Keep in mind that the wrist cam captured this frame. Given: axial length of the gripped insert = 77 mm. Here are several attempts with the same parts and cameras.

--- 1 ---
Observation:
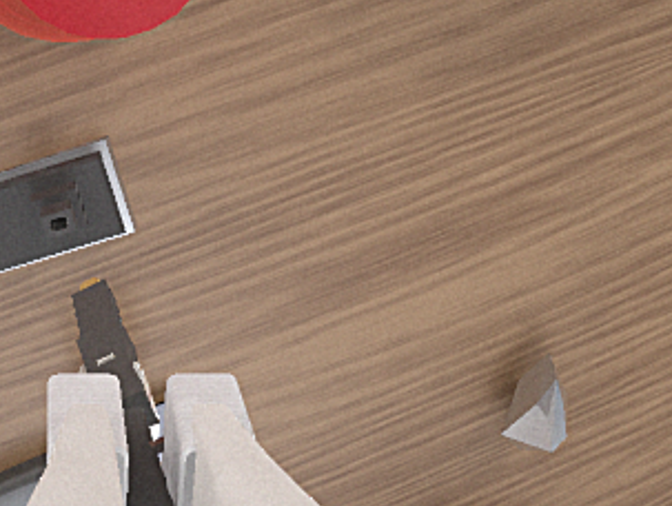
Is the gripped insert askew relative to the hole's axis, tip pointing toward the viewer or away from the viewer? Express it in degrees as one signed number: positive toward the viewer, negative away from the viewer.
-1
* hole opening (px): (58, 224)

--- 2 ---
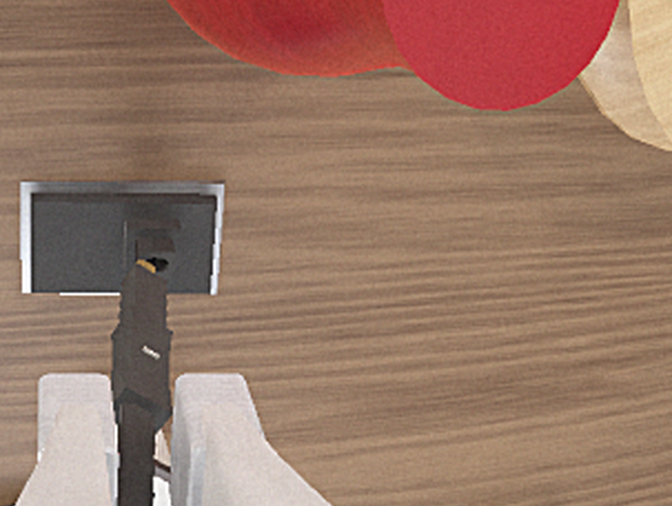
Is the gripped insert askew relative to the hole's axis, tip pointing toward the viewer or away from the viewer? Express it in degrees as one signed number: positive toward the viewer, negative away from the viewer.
+1
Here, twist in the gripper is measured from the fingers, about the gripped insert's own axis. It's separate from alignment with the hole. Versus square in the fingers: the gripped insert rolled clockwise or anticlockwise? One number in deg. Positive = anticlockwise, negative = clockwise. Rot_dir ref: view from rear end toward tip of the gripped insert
-31
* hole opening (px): (156, 265)

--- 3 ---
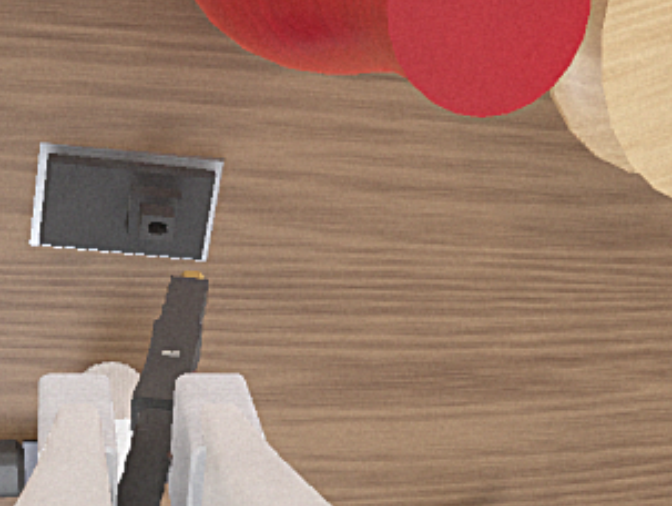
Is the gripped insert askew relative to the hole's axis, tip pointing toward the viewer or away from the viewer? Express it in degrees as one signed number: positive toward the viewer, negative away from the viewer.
-4
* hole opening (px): (157, 228)

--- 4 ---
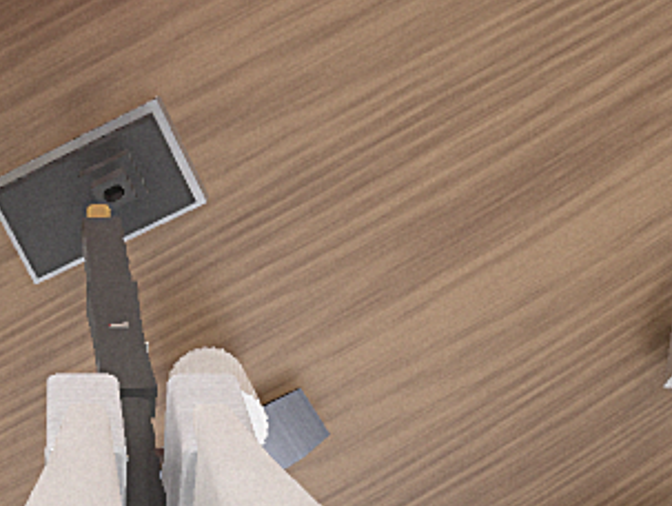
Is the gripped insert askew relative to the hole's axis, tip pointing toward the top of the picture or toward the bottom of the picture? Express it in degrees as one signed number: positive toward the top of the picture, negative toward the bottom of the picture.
+21
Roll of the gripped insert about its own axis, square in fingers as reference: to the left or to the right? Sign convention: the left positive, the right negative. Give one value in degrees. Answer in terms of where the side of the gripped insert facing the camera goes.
0
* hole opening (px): (113, 193)

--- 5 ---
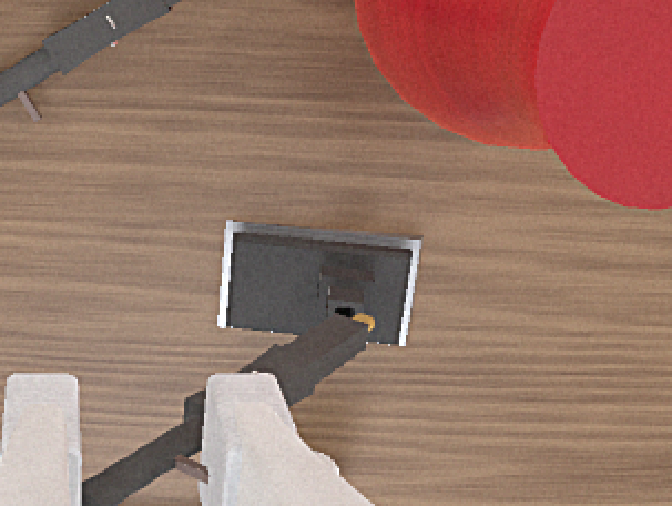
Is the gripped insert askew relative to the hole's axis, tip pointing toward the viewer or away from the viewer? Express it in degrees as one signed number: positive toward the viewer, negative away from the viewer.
-6
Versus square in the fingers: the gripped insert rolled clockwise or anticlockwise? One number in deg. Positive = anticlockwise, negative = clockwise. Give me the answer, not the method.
-1
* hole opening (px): (344, 314)

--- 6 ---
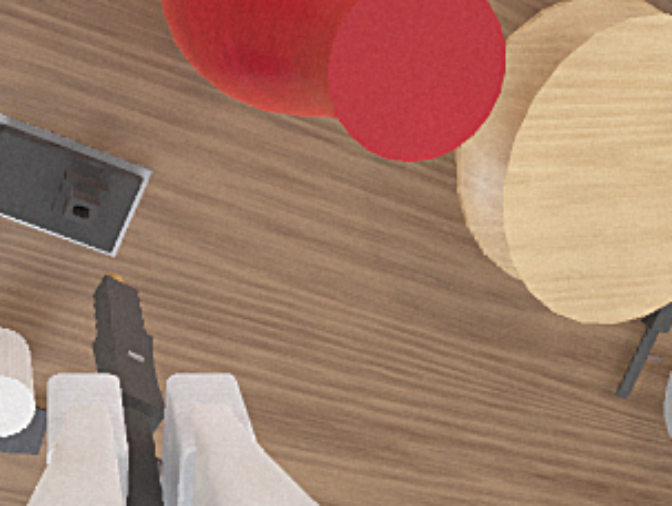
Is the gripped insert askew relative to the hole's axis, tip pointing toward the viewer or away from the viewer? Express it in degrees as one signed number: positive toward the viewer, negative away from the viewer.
0
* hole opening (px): (81, 211)
